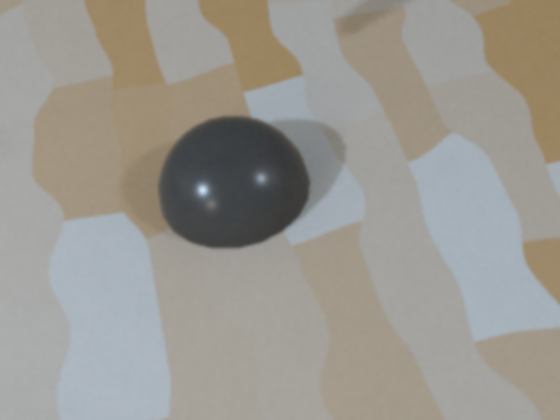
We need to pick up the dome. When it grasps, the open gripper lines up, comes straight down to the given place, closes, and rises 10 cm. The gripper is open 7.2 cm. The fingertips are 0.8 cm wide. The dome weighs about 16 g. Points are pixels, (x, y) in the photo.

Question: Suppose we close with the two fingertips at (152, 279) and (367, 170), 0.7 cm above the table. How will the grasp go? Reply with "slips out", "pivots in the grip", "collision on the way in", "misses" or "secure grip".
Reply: slips out
